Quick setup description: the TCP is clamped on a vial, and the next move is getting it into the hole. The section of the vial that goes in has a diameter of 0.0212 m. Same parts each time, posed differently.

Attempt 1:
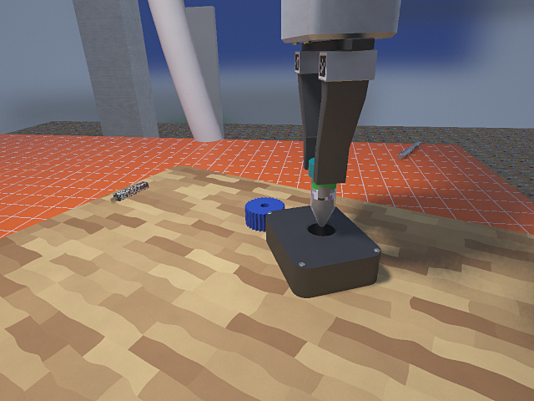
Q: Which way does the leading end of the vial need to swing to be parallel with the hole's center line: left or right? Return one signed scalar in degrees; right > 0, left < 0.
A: 0
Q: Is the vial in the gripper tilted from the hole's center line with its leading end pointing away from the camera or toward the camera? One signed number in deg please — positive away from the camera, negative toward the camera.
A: 0
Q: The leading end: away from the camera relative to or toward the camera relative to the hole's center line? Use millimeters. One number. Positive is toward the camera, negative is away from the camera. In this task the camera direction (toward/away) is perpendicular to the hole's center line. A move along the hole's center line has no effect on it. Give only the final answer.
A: 0.1
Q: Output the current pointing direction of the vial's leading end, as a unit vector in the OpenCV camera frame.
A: [0.03, 0.91, 0.41]

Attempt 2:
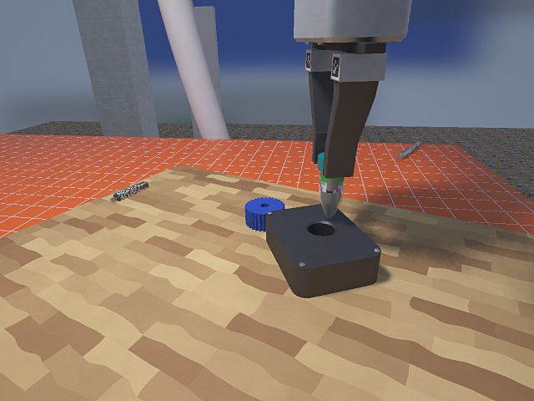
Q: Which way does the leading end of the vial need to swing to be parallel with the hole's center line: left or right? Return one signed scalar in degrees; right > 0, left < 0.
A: 0
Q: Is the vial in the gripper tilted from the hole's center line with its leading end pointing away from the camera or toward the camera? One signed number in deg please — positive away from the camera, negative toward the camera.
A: 0
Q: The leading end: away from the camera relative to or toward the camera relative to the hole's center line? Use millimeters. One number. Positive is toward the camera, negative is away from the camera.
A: -17.0
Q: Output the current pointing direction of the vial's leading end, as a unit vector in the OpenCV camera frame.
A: [0.02, 0.91, 0.41]

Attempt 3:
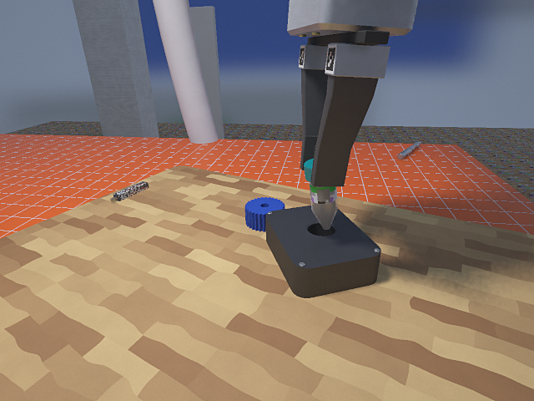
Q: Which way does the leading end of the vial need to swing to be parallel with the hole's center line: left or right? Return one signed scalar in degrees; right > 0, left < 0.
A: -7
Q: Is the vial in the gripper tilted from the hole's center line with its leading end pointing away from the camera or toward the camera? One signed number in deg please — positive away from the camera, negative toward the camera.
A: 2
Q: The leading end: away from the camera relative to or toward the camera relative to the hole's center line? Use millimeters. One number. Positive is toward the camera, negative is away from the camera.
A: 11.4
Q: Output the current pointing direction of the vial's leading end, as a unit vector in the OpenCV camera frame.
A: [0.15, 0.89, 0.42]

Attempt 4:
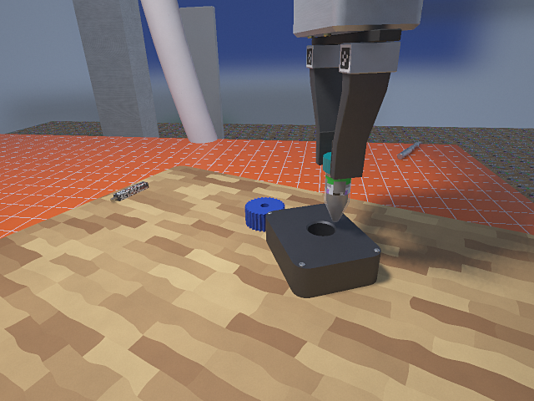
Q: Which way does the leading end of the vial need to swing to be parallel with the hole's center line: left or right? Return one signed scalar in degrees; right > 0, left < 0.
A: 0
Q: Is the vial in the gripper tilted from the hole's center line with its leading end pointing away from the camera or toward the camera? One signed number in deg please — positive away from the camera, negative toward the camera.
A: 0
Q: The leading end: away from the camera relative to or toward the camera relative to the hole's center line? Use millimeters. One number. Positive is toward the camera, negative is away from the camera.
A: -2.9
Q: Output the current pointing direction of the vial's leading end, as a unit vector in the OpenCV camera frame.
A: [0.03, 0.91, 0.41]

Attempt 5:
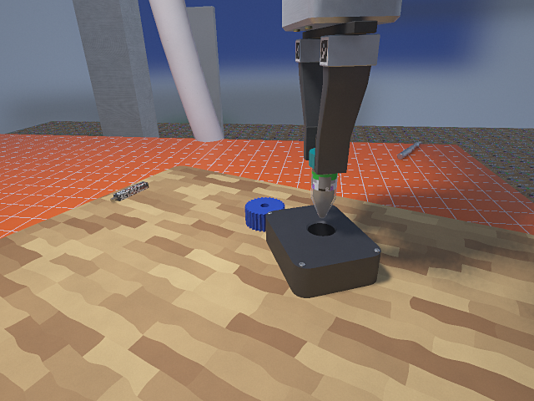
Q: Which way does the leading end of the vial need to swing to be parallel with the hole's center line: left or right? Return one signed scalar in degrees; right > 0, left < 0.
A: 0
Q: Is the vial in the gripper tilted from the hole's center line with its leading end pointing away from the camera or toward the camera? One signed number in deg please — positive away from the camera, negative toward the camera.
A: 0
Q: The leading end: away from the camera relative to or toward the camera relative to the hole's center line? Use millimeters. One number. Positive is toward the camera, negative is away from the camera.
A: 0.0
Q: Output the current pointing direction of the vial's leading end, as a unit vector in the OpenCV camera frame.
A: [0.02, 0.91, 0.41]

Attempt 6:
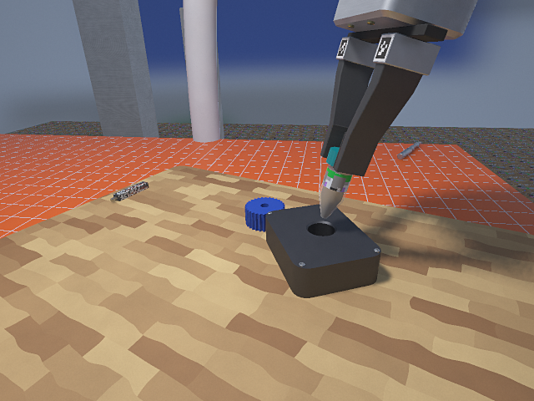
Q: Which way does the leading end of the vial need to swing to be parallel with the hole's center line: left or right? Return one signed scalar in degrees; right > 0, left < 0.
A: 14
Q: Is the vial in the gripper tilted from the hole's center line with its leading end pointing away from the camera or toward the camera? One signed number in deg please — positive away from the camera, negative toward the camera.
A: -5
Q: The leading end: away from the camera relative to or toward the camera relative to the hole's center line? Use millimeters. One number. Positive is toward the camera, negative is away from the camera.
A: 2.7
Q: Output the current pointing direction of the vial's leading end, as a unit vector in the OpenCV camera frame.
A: [-0.23, 0.90, 0.37]

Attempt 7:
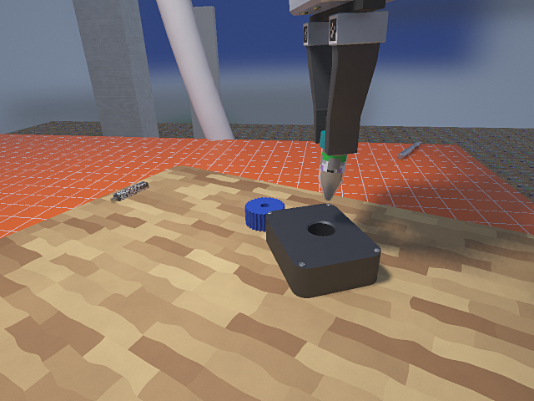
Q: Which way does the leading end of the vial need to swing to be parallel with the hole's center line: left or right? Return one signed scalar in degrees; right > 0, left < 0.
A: 4
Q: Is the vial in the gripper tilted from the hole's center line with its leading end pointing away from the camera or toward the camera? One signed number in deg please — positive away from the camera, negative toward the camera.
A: -2
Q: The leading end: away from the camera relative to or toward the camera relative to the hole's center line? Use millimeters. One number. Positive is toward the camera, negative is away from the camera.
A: -8.9
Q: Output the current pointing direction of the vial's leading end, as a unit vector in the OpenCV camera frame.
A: [-0.05, 0.92, 0.39]

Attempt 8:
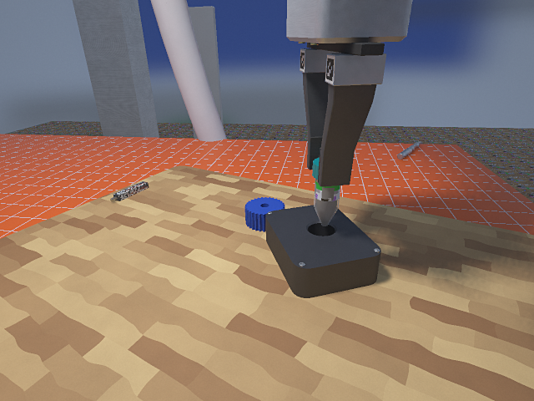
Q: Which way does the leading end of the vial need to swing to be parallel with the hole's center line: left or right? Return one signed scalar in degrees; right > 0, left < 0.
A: 1
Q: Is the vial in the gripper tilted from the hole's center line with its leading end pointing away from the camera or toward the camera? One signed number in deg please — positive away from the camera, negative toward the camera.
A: 2
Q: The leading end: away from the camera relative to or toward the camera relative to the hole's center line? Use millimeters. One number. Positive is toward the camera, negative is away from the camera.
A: -1.2
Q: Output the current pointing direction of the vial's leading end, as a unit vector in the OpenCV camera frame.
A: [0.02, 0.89, 0.45]
